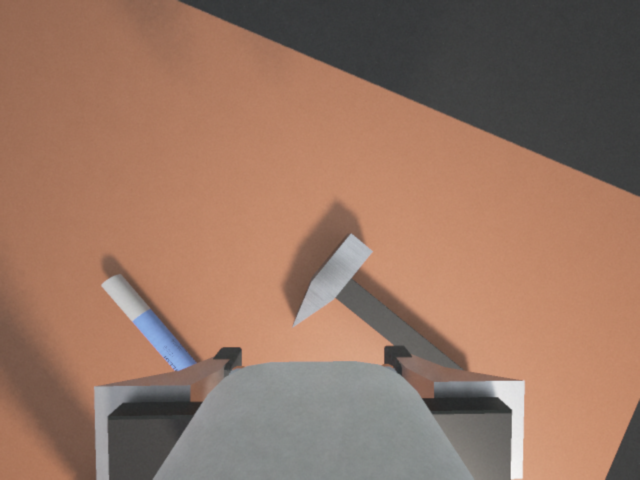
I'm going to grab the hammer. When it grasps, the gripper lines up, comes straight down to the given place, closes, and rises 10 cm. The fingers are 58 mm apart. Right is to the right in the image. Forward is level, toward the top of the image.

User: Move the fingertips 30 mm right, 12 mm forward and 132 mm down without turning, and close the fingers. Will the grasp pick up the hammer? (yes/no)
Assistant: no

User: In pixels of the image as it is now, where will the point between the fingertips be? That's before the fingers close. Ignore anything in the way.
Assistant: [346, 275]
